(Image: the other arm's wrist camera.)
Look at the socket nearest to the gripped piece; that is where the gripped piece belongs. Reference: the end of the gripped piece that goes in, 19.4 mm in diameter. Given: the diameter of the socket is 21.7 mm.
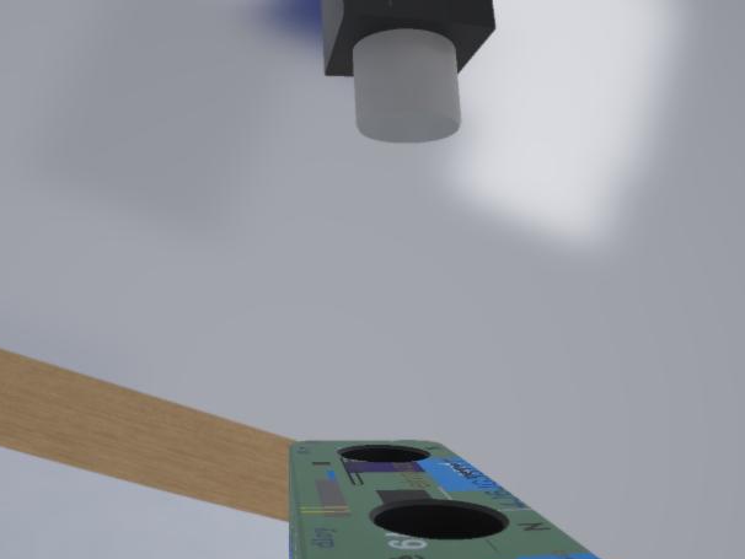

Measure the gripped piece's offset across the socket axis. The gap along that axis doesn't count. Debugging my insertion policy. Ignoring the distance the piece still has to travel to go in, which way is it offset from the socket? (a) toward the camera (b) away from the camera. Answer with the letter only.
b
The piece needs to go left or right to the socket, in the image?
Right
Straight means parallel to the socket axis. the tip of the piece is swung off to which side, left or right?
right
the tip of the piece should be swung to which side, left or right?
left
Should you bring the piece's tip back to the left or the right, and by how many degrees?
The left, 2°
